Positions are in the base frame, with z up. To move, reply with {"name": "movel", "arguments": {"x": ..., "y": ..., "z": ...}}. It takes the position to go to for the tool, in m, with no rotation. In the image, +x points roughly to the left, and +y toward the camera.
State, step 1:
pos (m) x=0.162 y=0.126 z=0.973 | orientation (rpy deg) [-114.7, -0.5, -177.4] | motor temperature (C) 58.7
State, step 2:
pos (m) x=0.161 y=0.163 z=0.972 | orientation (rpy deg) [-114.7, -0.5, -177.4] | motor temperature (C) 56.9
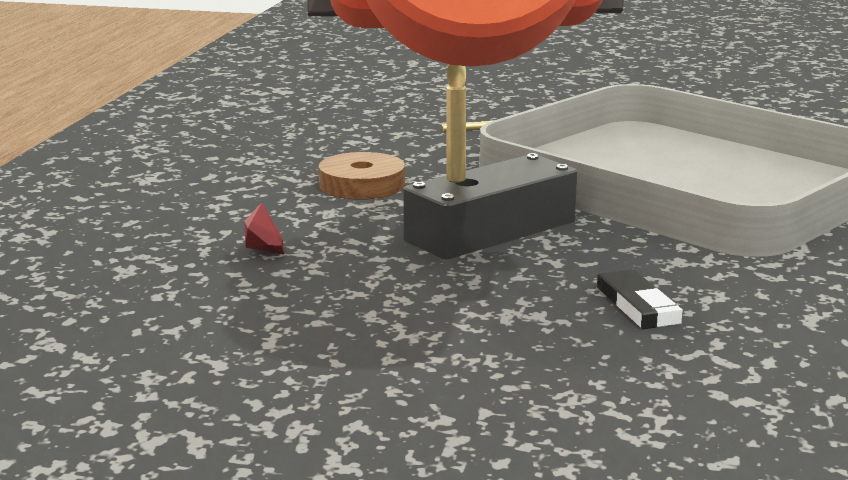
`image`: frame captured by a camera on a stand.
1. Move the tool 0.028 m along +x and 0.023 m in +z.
{"name": "movel", "arguments": {"x": 0.189, "y": 0.163, "z": 0.995}}

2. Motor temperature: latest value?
56.9 C
